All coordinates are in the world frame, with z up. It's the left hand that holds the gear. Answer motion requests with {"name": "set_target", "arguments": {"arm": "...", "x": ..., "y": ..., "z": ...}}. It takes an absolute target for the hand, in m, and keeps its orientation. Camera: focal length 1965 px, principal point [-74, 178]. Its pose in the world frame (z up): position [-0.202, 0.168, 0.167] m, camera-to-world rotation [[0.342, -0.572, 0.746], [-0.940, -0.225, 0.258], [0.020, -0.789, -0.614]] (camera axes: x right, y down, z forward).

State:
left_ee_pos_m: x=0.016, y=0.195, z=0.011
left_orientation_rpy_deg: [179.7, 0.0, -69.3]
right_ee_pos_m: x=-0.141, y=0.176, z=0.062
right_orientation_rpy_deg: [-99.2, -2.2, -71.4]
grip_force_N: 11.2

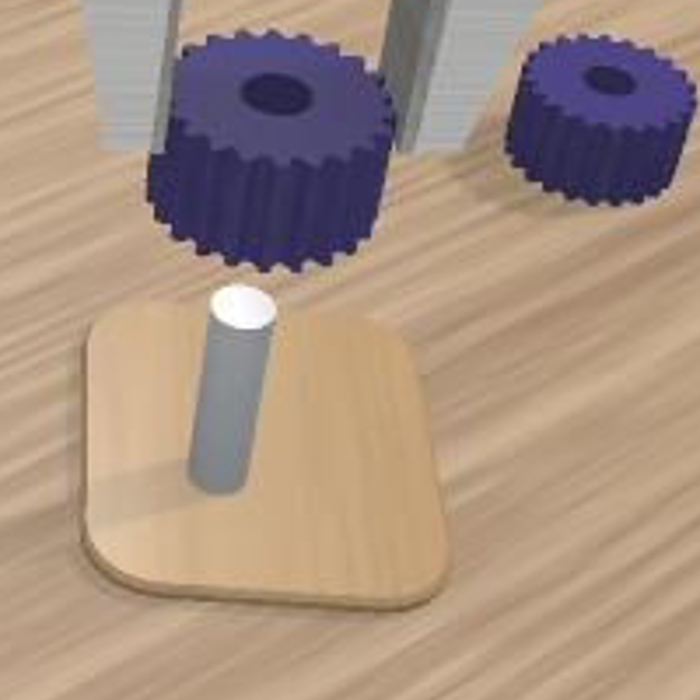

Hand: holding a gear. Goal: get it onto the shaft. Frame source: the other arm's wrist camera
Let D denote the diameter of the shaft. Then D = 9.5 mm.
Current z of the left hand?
0.011
